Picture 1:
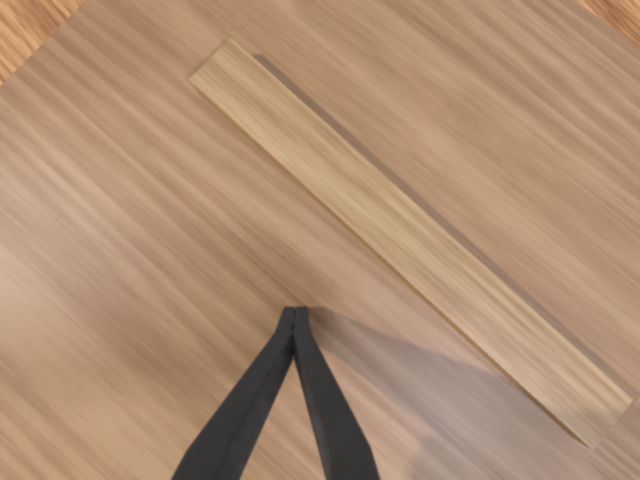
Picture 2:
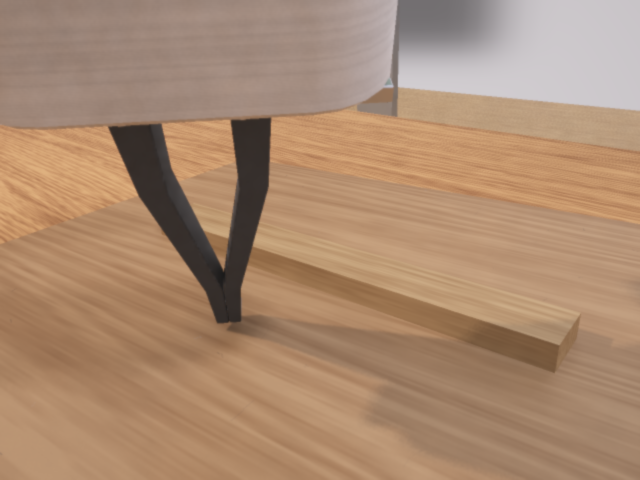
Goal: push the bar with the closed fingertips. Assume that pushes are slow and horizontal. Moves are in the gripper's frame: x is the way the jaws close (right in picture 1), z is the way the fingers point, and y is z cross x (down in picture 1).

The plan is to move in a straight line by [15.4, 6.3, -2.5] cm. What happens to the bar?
It slides along with almost no turn.

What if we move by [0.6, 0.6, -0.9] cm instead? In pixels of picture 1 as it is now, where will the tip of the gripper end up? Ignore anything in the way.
[309, 341]

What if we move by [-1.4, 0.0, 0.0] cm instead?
[265, 319]
